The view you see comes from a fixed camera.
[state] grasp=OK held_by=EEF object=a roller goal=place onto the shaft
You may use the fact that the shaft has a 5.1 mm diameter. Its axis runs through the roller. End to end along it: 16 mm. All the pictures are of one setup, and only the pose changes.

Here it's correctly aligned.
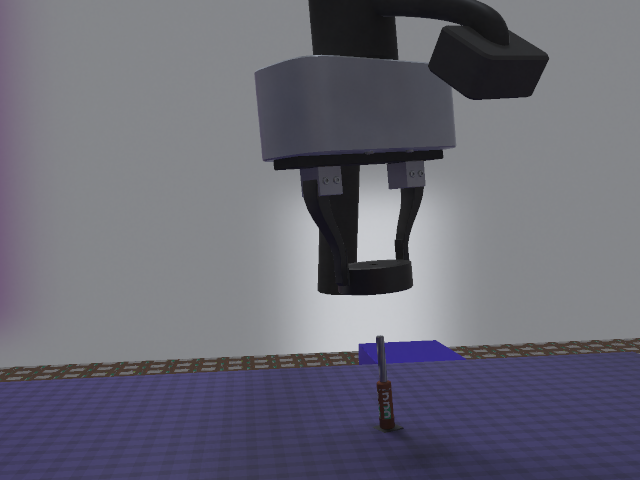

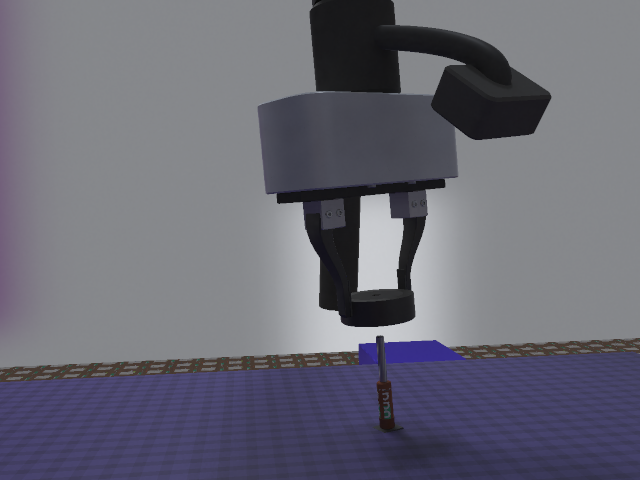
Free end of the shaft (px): (379, 335)
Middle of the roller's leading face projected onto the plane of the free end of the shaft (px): (379, 335)

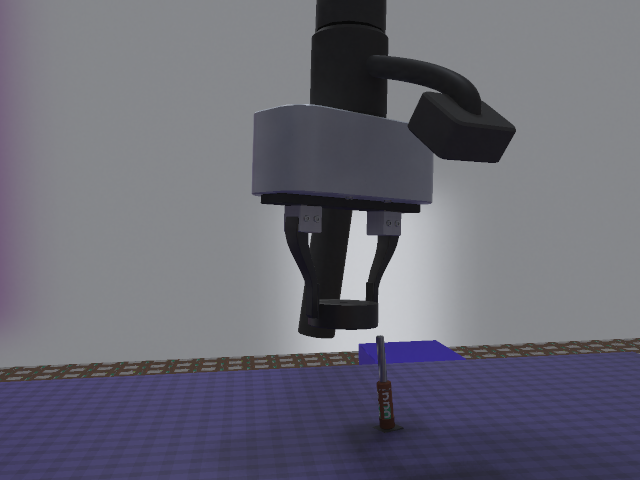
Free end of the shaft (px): (379, 335)
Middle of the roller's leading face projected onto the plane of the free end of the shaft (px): (343, 330)

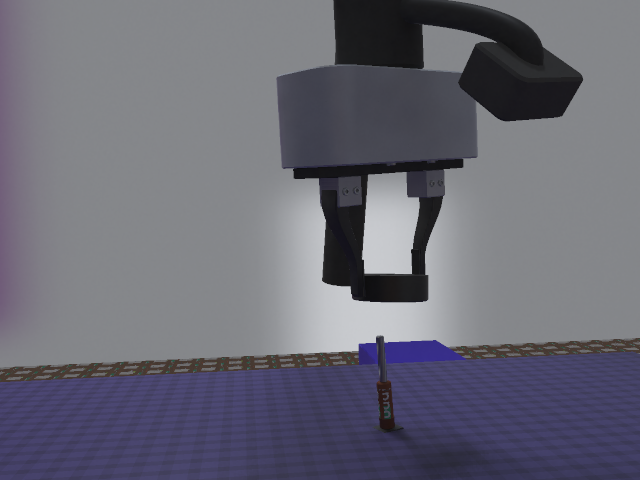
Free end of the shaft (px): (379, 335)
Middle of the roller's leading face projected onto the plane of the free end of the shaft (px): (392, 337)

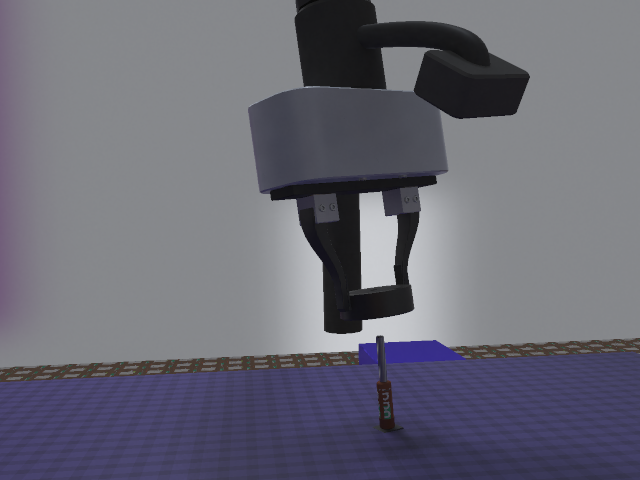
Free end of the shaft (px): (379, 335)
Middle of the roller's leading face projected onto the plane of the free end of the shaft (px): (379, 335)

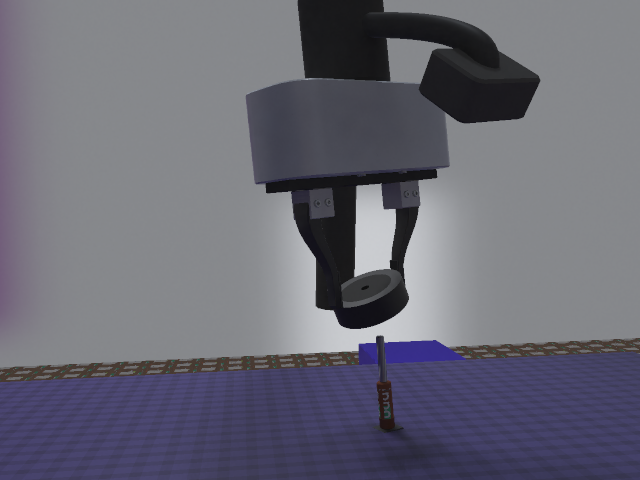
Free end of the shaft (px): (379, 335)
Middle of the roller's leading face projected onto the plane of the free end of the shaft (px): (375, 337)

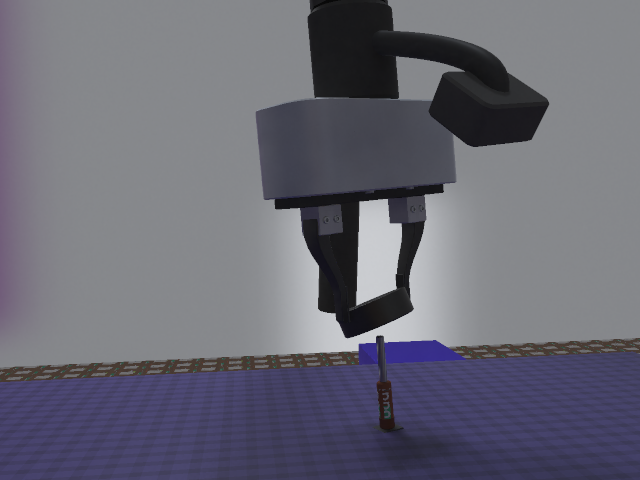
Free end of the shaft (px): (379, 335)
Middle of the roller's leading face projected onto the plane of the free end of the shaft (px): (380, 336)
